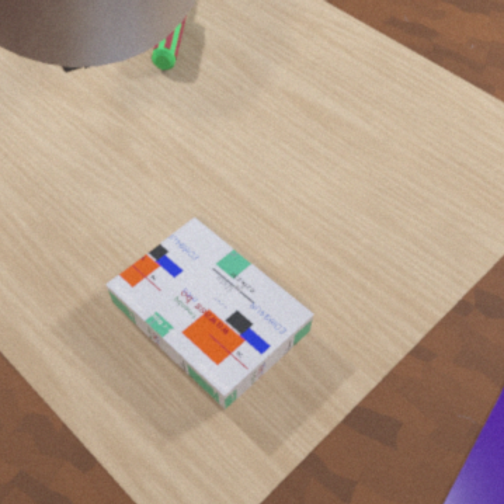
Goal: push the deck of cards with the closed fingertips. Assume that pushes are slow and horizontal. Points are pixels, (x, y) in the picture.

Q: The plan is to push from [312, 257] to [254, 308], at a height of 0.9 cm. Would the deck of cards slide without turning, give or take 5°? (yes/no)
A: no
